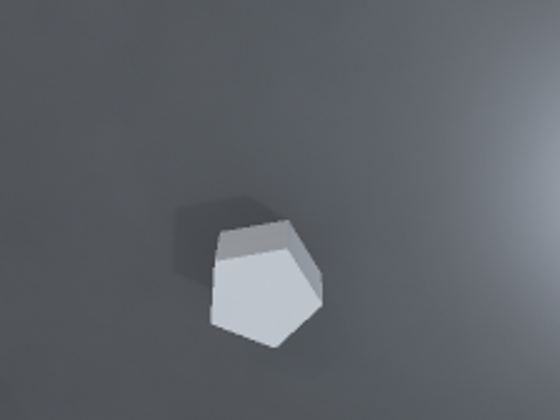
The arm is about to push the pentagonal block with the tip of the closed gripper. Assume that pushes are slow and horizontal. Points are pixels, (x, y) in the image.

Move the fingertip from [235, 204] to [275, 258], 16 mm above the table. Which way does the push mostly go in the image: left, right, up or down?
down

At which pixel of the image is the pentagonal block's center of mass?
[263, 282]

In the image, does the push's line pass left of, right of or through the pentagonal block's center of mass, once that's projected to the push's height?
Right of it

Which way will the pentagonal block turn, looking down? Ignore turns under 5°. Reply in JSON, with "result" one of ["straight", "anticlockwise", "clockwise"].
{"result": "clockwise"}
